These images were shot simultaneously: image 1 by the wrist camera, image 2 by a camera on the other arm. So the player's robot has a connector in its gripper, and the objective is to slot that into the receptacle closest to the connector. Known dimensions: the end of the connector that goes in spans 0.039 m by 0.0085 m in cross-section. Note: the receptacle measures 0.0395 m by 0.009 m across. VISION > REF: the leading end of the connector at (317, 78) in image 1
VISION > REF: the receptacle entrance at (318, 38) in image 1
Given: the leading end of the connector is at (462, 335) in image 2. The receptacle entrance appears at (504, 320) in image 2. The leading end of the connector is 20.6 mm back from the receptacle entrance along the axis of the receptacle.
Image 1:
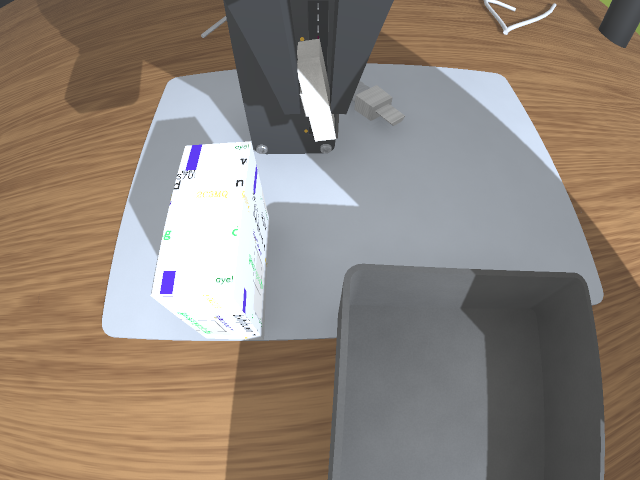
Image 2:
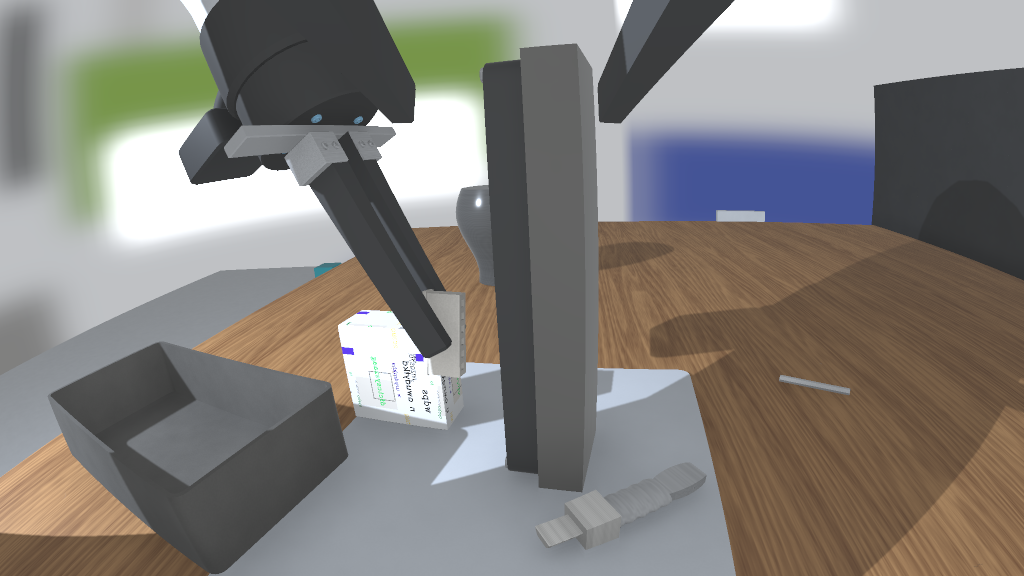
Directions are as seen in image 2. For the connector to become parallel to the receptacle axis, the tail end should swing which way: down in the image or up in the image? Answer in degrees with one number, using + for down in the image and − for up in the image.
+1
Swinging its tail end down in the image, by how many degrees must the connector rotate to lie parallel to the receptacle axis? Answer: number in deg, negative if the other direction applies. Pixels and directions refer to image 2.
+1
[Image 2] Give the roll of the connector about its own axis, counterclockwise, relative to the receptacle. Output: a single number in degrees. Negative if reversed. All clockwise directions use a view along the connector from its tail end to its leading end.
+10
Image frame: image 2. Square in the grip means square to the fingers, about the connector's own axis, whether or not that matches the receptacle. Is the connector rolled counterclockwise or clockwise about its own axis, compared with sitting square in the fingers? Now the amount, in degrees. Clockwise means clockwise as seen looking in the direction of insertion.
Counterclockwise, 10 degrees
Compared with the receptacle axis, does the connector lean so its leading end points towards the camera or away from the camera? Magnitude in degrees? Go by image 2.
Away, 1 degree
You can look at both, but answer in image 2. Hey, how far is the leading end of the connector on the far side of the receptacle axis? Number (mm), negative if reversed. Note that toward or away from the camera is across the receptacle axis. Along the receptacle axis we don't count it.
+3.4
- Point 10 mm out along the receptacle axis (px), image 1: (318, 49)
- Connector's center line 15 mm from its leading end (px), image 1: (317, 99)
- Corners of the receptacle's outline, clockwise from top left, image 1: (307, 0), (328, 0), (327, 72), (309, 72)
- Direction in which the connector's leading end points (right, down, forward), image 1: [0.00, -0.87, 0.49]
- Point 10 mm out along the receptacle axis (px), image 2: (482, 319)
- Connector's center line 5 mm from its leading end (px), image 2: (452, 334)
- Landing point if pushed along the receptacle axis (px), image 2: (505, 338)
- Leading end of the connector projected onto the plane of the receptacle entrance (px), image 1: (317, 53)
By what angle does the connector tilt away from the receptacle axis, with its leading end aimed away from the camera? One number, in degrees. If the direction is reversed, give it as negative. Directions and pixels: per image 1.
+1
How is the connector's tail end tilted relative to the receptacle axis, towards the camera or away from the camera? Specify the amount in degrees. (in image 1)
Towards, 1 degree
